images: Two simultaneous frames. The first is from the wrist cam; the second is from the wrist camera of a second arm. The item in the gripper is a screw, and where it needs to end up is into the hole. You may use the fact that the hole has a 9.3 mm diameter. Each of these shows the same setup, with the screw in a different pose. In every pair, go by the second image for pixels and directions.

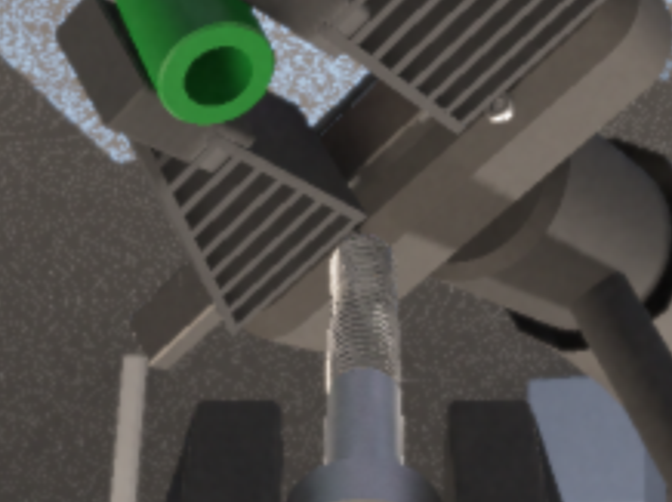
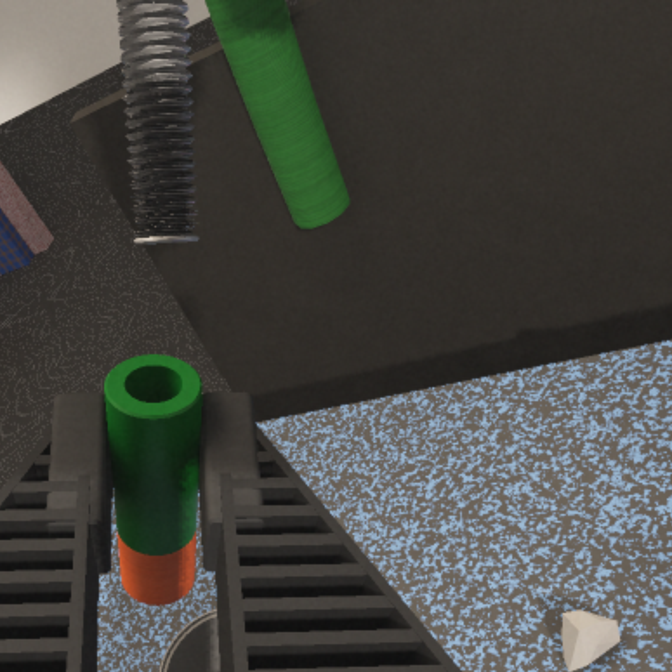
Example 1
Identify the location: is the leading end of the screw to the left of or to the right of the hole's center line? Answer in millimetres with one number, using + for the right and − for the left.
2
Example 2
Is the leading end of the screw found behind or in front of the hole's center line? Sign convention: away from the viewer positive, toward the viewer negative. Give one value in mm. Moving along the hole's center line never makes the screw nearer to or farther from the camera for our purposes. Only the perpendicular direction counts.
-10
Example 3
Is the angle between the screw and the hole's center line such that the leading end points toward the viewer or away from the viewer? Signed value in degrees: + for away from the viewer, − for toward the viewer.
-30
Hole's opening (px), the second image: [153, 383]
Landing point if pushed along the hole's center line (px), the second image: [167, 426]

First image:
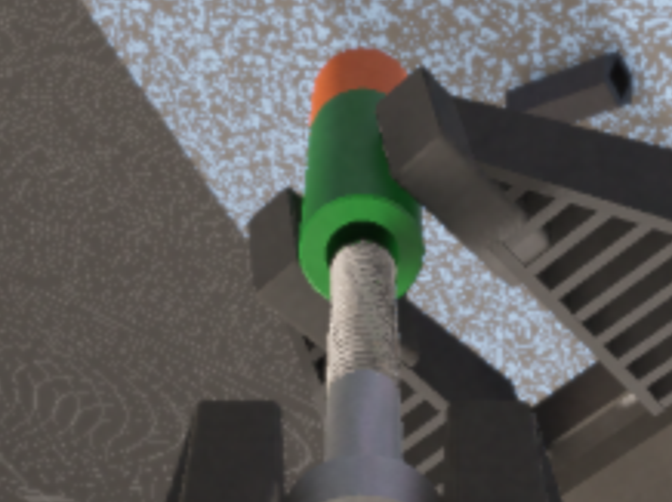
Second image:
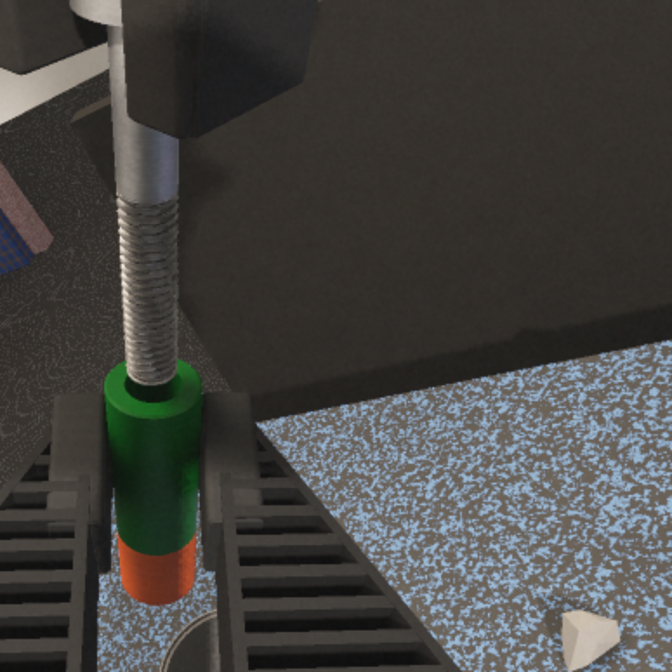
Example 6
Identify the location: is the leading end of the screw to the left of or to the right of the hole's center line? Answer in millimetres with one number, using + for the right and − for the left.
0
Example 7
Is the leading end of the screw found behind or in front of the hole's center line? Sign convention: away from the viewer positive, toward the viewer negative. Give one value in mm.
0
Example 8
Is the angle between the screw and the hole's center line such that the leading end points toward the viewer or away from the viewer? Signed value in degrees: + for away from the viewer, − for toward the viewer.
0
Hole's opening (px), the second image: [153, 383]
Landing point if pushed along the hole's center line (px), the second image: [152, 385]

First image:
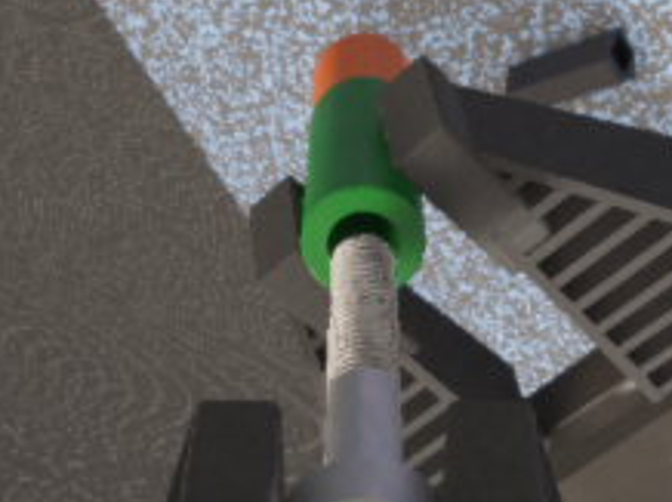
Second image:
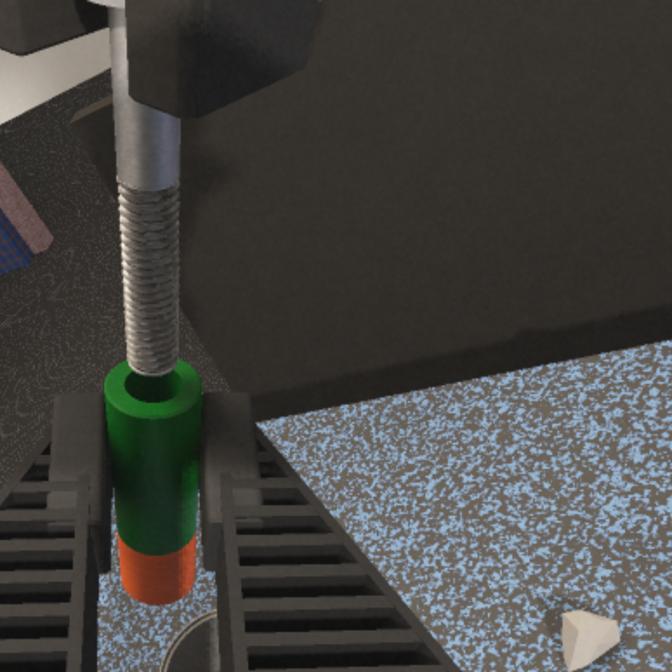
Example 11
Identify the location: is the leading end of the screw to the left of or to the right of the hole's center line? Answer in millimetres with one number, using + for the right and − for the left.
0
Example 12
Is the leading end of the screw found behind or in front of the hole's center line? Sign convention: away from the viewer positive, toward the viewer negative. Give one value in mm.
0
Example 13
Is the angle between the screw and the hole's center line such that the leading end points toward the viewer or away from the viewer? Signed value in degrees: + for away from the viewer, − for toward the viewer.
0
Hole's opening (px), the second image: [153, 383]
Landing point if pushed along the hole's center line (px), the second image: [153, 383]

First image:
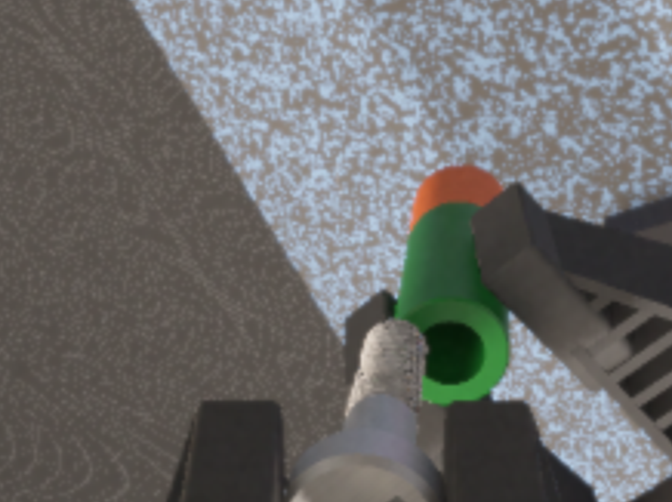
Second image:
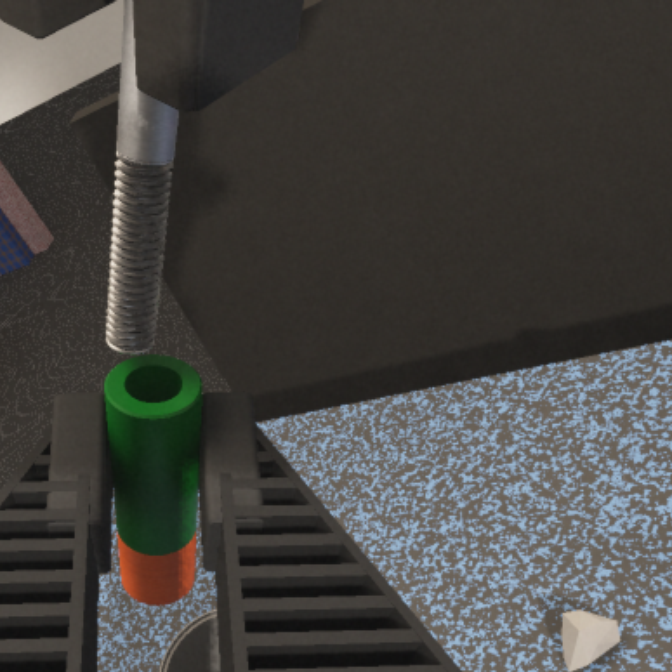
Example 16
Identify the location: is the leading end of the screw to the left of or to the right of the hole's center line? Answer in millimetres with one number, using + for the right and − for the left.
-3
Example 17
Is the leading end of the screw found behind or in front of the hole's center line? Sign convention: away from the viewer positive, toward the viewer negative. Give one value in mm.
6
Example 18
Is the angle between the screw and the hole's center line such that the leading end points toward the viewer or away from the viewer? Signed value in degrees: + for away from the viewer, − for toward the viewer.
-6
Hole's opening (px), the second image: [153, 383]
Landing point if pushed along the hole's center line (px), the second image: [130, 359]

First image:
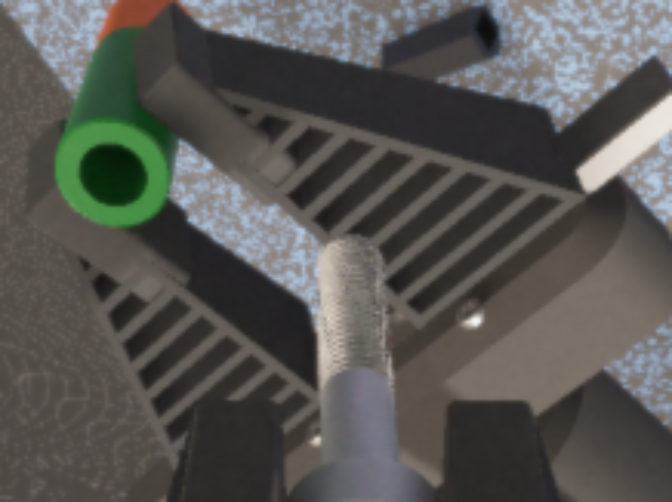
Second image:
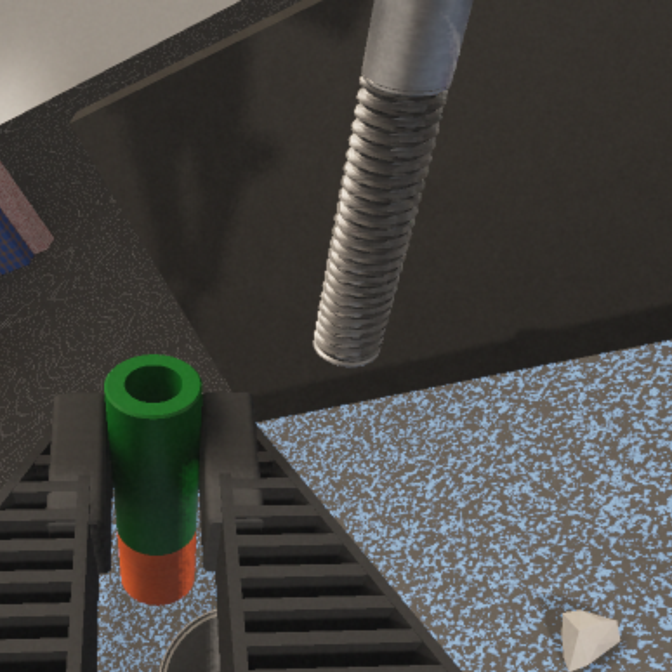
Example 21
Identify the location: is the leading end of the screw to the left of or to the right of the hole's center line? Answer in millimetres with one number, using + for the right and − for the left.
25
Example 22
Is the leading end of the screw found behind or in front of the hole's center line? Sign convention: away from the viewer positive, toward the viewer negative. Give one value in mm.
-19
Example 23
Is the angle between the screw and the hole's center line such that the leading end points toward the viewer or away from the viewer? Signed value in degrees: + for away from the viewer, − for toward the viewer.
0
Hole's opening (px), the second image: [153, 383]
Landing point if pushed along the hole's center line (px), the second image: [315, 483]

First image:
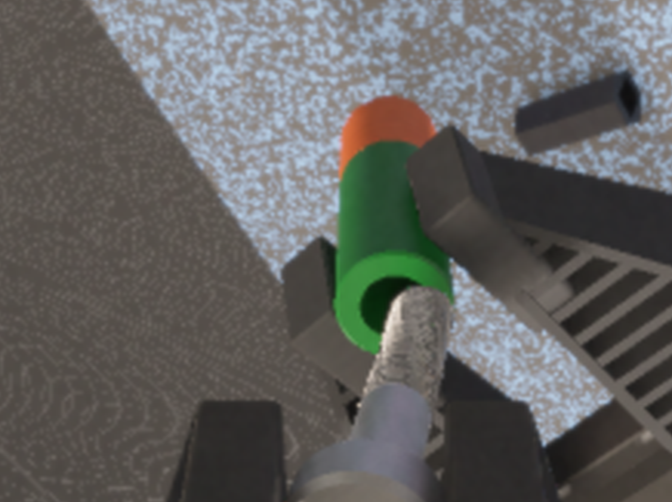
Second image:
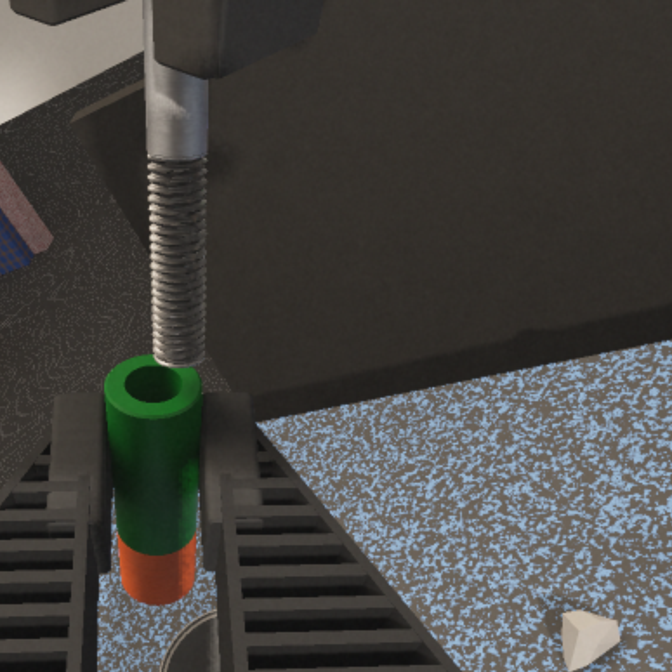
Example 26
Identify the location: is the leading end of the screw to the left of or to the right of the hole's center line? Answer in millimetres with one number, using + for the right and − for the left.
4
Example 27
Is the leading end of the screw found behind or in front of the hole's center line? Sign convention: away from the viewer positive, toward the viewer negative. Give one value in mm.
-1
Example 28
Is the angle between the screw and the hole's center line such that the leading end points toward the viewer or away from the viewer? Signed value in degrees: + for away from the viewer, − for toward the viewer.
-12
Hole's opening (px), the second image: [153, 383]
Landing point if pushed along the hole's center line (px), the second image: [178, 386]
